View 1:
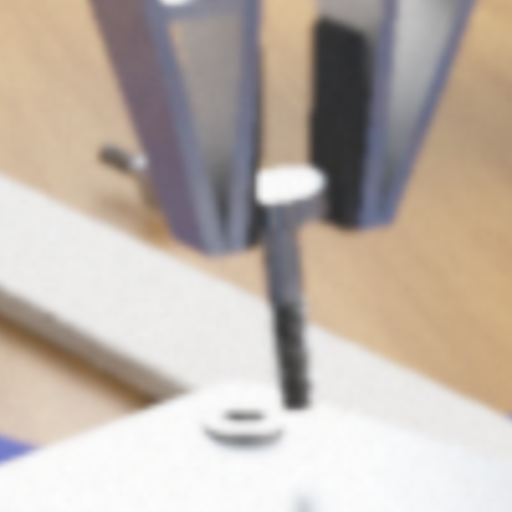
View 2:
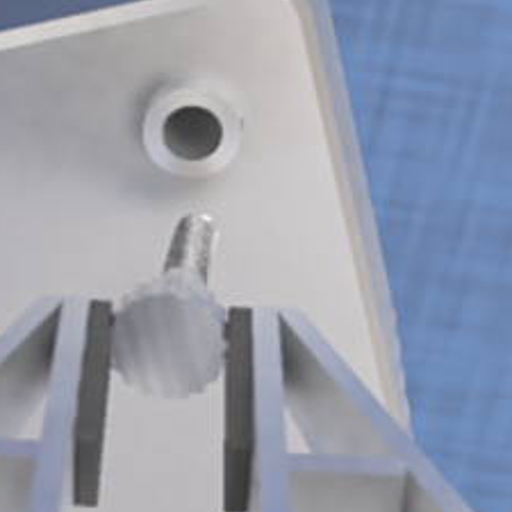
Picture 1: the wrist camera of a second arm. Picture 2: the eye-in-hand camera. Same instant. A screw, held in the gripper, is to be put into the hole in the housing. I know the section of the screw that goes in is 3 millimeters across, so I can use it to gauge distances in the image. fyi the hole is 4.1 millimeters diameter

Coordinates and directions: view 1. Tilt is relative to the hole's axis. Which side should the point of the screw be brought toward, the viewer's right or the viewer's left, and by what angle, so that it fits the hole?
The viewer's left, 7°
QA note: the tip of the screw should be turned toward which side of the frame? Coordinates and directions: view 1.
Left
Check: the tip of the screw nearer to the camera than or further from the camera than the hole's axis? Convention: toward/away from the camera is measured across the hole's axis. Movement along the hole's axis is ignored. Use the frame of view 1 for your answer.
Nearer
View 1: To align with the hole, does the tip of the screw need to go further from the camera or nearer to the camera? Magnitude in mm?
Further, 4.8 mm
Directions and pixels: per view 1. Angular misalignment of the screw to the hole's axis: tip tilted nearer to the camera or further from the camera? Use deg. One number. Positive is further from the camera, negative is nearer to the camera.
-1
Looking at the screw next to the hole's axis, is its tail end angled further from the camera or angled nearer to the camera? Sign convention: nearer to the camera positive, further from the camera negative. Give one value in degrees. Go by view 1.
-1
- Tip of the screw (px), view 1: (297, 409)
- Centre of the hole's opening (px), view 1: (244, 415)
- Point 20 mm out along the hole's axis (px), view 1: (249, 153)
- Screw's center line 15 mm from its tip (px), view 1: (276, 210)
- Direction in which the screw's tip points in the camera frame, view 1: [0.13, 0.90, 0.41]
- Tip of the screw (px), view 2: (196, 233)
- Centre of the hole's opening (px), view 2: (192, 133)
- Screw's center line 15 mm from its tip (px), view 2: (170, 333)
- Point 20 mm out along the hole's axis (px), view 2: (186, 287)
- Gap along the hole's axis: 2.3 mm
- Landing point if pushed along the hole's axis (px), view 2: (197, 216)
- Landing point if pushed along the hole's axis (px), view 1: (297, 439)
